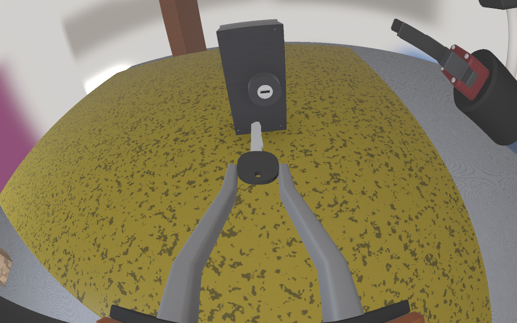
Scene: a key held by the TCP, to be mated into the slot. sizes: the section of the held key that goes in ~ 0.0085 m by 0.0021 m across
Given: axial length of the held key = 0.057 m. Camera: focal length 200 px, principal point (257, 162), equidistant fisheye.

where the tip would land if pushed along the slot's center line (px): (253, 93)
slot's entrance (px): (265, 91)
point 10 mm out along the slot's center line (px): (266, 96)
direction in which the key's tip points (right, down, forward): [-0.01, -0.70, 0.72]
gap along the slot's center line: 50.4 mm
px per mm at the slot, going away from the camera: 0.9
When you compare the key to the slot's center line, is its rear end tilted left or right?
left
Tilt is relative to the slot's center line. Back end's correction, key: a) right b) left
a
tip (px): (257, 123)
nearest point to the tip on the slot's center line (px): (271, 120)
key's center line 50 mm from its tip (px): (258, 173)
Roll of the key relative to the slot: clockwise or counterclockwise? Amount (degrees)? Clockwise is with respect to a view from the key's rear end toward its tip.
Can't tell exactly from this view: probably between 13 deg clockwise and 16 deg counterclockwise. I'd look again from closer, or from another side.
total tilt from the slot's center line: 3 deg
